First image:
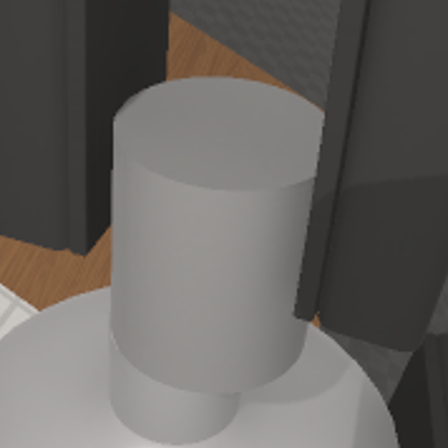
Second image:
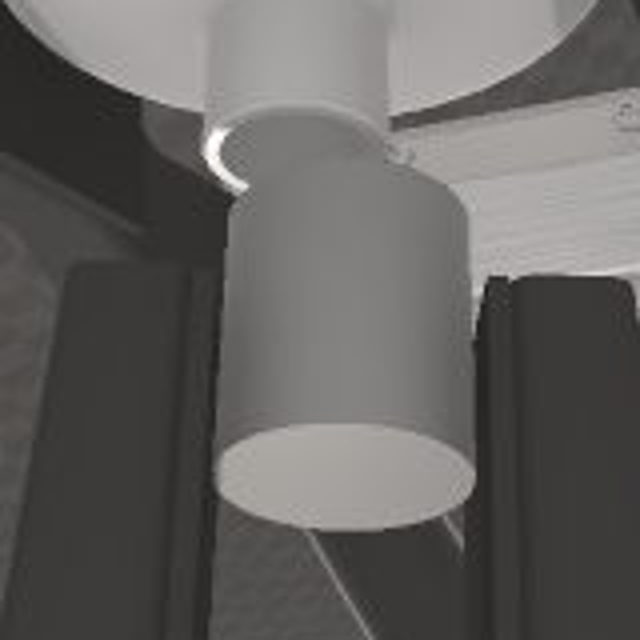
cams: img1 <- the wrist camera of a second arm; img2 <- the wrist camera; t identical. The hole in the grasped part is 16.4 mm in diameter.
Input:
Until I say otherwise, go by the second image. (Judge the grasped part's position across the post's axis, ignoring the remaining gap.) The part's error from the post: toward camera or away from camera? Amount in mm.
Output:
Away from camera, 3.7 mm.

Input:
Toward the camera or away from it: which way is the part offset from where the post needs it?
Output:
Away

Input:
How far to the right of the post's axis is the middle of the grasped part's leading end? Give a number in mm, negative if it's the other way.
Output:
+4.3

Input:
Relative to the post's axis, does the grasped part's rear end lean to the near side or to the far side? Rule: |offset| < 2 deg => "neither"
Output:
Near side

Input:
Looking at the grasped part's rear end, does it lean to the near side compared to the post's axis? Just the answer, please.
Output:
Yes
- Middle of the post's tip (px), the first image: (179, 320)
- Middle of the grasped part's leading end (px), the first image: (208, 326)
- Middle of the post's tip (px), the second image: (296, 154)
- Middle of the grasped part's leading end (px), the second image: (349, 224)
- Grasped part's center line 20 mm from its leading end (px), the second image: (344, 448)
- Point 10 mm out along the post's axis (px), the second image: (294, 264)
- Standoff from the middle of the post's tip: 4.4 mm
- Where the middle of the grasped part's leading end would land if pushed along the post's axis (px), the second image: (348, 178)
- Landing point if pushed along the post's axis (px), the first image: (205, 355)

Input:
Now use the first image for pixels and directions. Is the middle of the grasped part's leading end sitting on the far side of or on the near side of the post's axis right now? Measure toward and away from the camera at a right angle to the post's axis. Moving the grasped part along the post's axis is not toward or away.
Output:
Near side

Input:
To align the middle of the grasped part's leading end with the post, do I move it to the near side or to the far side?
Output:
Far side
